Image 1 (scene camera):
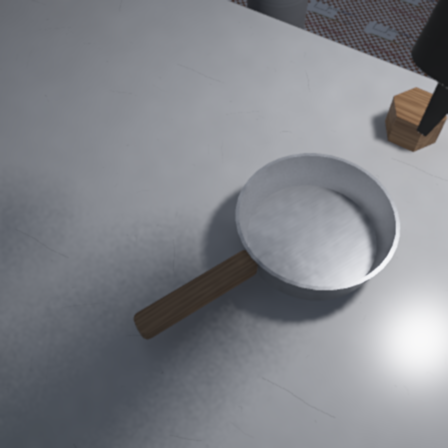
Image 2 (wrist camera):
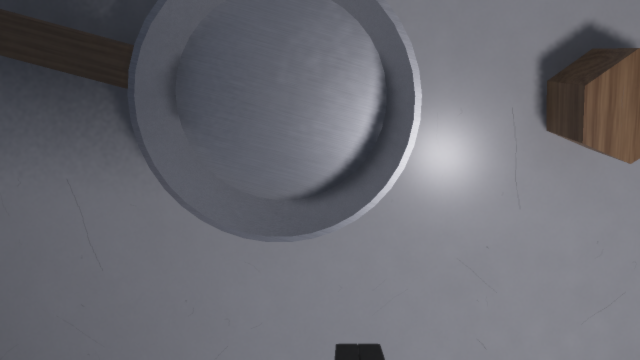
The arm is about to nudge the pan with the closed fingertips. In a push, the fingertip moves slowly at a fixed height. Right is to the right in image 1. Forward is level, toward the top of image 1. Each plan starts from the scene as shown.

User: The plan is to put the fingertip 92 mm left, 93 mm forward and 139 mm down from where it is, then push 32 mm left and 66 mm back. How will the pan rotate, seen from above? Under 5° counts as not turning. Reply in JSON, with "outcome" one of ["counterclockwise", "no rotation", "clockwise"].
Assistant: {"outcome": "counterclockwise"}

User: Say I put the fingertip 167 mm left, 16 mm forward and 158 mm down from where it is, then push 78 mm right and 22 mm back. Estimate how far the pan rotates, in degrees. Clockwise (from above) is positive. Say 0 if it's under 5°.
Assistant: -10

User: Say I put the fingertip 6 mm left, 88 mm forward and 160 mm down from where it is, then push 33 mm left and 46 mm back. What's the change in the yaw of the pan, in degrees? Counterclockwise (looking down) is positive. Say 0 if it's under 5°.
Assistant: 0
